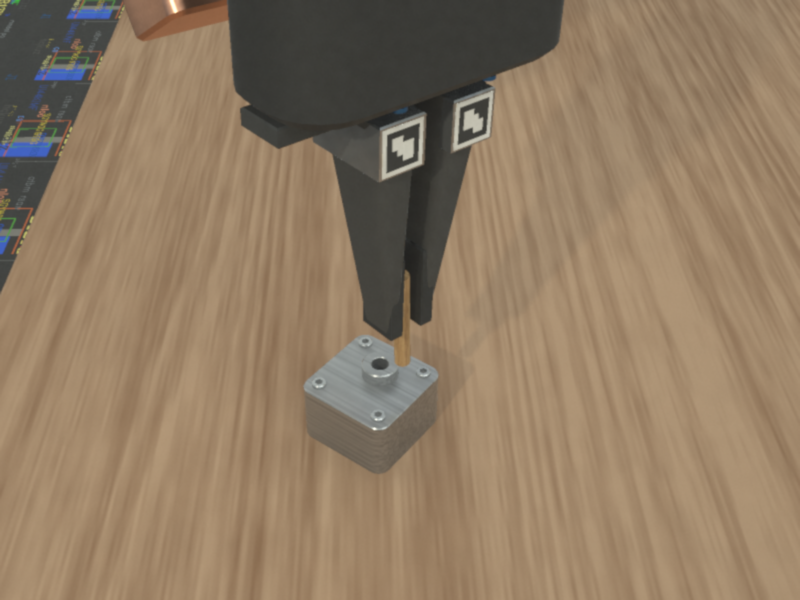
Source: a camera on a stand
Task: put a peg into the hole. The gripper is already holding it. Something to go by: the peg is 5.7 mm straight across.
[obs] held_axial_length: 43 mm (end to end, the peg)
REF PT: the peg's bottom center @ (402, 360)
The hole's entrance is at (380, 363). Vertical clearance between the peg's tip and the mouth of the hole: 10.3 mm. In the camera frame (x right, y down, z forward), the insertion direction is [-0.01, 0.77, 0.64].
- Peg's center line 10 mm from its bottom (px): (402, 342)
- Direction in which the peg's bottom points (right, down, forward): [0.02, 0.70, 0.72]
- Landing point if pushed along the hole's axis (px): (402, 381)

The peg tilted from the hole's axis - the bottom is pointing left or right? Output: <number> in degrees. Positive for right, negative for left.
1

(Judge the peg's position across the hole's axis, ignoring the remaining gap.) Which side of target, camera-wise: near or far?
Near.

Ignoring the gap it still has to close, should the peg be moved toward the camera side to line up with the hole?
No

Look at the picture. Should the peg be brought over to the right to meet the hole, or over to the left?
left

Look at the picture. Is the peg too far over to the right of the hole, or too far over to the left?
right

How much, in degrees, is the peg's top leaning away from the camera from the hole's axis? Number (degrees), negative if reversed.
-6
